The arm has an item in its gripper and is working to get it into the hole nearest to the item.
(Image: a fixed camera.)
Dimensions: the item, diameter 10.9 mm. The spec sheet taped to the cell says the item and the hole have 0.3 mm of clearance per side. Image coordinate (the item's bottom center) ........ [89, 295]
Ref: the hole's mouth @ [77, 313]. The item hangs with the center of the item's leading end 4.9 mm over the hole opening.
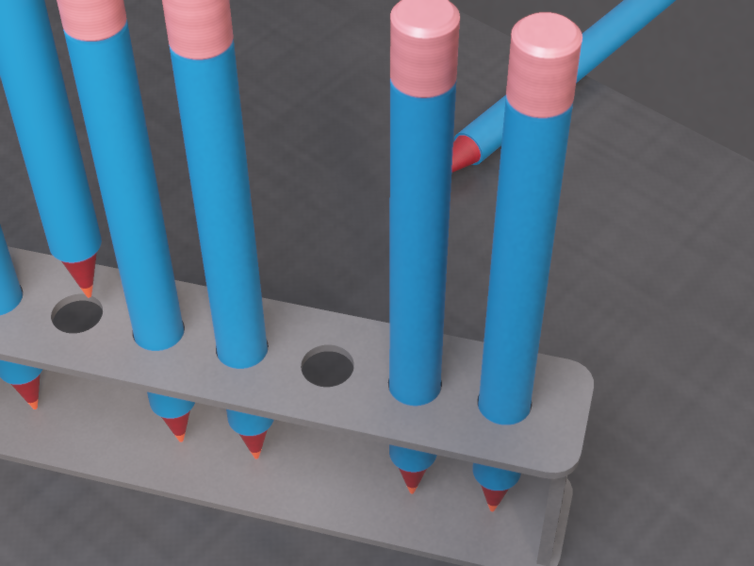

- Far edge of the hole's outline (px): [72, 295]
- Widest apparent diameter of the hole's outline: 53 px
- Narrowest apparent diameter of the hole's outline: 38 px
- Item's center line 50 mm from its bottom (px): [44, 125]
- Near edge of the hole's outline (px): [81, 332]
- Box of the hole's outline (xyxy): [50, 294, 102, 333]
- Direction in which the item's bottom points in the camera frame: [0.01, 0.66, 0.75]
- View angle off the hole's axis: 41.6°
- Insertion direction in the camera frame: [0.01, 0.66, 0.75]
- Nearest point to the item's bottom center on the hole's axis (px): [73, 299]
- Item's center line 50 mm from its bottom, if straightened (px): [44, 125]
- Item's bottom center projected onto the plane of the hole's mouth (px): [92, 310]
